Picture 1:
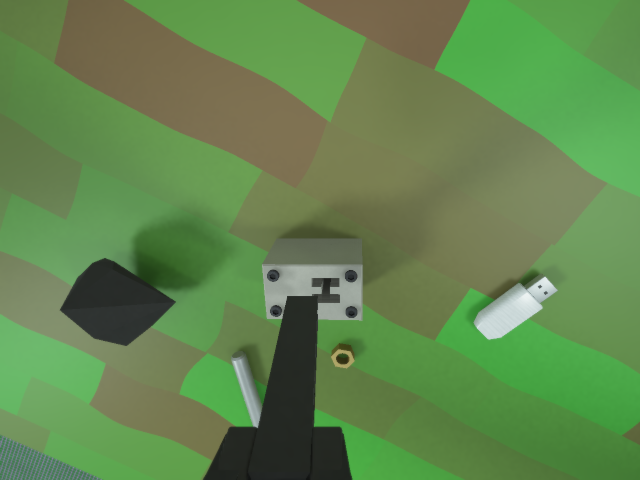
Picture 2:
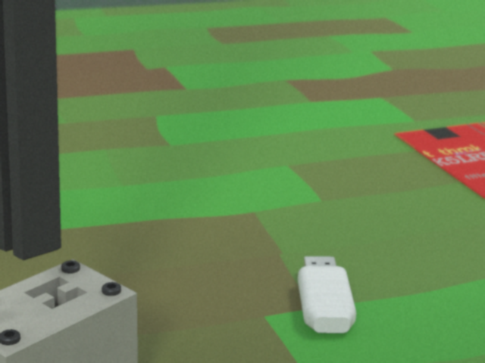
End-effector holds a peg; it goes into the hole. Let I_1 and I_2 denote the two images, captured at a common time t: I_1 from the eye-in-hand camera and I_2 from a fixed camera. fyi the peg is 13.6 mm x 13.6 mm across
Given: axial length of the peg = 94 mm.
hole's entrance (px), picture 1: (325, 290)
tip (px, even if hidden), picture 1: (302, 308)
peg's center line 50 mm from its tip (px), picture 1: (294, 377)
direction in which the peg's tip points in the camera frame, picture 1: [0.00, -0.26, 0.97]
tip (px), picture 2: (28, 249)
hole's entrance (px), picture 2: (55, 292)
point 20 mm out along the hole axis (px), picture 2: (52, 234)
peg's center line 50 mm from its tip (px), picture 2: (22, 84)
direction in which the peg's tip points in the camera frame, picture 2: [-0.03, 0.95, 0.31]
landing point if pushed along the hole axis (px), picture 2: (31, 302)
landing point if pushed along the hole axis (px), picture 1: (307, 290)
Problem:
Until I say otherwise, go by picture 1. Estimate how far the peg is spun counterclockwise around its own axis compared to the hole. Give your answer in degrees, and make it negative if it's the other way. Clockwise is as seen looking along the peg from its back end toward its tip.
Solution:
-2
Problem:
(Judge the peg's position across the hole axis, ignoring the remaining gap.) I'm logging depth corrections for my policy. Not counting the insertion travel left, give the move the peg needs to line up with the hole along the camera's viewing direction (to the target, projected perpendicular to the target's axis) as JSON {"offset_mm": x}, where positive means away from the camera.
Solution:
{"offset_mm": -1.8}
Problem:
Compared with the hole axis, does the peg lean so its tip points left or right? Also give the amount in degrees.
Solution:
left, 4 degrees
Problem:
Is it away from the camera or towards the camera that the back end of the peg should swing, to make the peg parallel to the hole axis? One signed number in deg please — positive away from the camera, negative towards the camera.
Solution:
5
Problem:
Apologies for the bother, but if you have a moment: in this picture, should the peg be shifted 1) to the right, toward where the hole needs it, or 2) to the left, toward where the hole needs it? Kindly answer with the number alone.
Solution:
1
